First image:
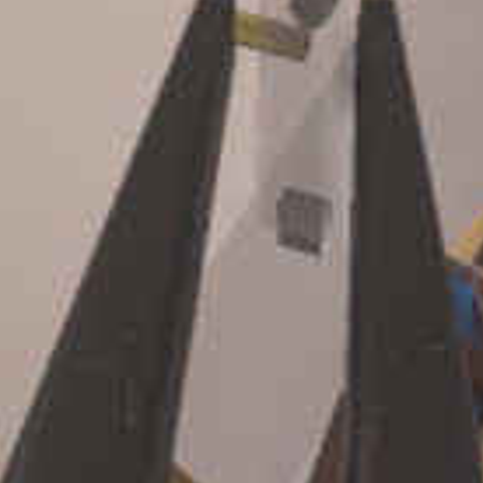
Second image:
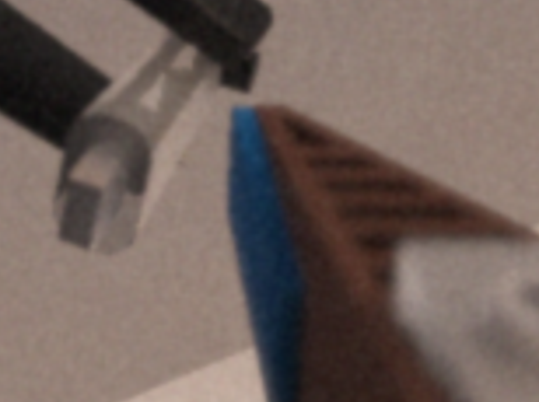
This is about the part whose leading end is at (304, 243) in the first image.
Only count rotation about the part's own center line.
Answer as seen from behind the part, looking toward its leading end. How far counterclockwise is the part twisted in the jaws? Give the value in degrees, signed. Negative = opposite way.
-20

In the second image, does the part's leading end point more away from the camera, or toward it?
Toward

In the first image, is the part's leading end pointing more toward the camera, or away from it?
Away

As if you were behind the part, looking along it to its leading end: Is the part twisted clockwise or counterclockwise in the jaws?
Clockwise
